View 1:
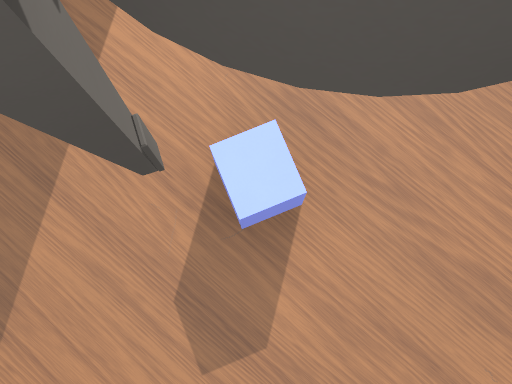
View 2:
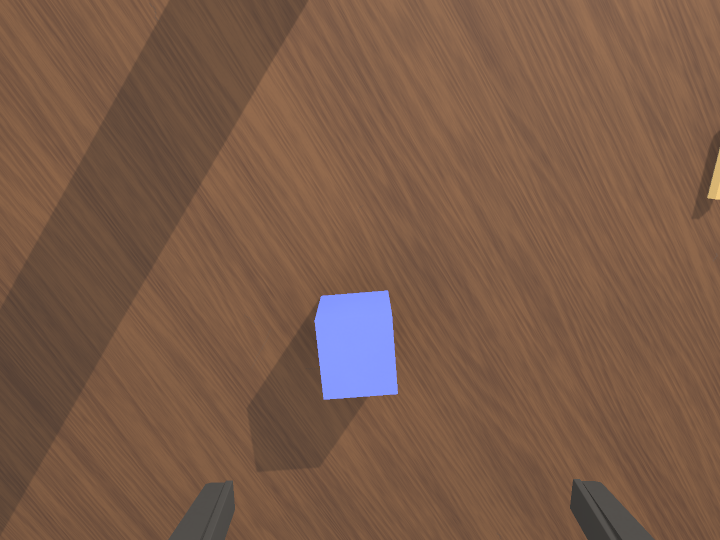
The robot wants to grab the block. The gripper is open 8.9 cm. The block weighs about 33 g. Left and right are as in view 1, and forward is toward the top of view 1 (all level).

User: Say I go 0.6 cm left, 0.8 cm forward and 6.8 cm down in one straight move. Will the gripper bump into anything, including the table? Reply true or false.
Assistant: false
